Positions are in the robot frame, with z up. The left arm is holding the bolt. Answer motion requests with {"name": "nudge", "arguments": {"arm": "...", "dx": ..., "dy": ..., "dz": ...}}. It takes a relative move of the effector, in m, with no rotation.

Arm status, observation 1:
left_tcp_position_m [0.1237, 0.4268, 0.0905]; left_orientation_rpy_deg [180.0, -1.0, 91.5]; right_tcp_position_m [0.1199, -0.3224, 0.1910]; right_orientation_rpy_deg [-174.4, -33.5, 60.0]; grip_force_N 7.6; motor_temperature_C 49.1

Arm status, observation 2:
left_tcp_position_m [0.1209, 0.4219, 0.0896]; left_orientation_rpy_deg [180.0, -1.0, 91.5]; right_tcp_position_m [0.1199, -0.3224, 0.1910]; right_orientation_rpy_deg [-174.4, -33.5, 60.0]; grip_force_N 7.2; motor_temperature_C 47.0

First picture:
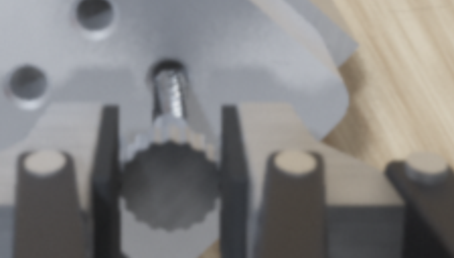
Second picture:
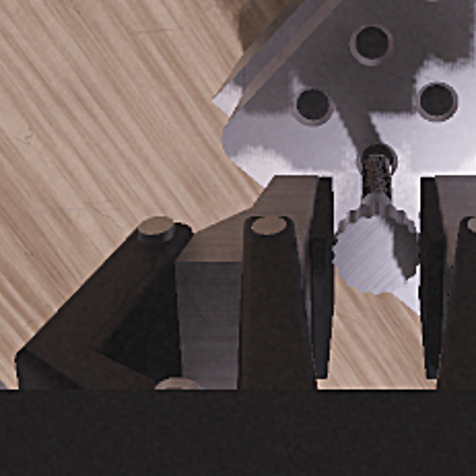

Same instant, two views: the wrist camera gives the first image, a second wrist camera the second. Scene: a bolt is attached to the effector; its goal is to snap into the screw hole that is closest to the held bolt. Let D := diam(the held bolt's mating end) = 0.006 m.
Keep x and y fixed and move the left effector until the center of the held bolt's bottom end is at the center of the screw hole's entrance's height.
{"name": "nudge", "arguments": {"arm": "left", "dx": 0.0000, "dy": 0.0000, "dz": -0.0020}}
